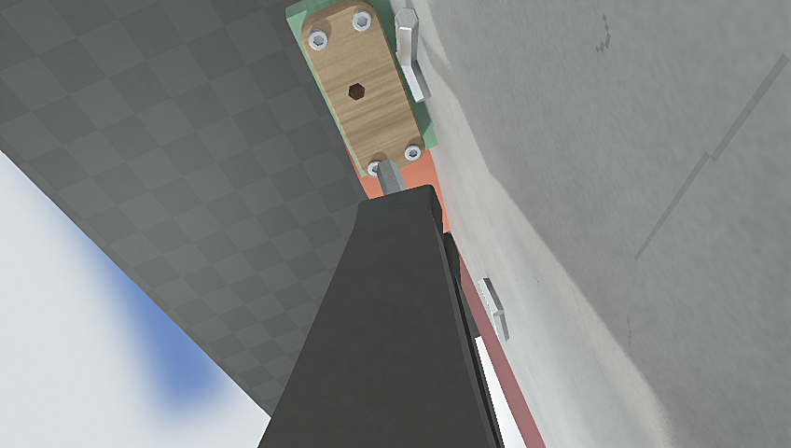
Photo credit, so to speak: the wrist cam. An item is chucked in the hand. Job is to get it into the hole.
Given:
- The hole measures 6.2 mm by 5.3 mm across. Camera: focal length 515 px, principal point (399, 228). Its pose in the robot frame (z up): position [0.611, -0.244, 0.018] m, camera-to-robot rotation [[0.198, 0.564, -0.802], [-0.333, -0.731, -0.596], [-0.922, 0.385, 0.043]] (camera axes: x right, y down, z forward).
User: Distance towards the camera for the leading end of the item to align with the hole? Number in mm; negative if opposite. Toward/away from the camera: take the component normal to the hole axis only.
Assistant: +2.5

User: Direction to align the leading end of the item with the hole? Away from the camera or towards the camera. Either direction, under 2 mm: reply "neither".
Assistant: Towards

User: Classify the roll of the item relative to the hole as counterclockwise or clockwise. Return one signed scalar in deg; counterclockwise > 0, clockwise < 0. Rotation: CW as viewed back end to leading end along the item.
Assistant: 0

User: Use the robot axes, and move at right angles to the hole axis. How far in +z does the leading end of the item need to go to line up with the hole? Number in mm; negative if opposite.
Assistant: +0.1

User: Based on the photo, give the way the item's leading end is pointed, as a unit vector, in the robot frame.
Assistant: [-1.00, 0.00, 0.00]

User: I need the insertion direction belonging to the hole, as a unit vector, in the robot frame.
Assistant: [-1.00, 0.00, 0.00]

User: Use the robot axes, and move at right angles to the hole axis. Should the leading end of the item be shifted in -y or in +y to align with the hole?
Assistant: +y

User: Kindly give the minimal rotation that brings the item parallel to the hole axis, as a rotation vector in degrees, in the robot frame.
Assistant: [0, 0, 0]
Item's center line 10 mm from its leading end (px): (393, 187)
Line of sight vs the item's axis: 30 deg
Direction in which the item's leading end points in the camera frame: [-0.20, -0.56, 0.80]
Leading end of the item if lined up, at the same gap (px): (382, 160)
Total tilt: 0 deg
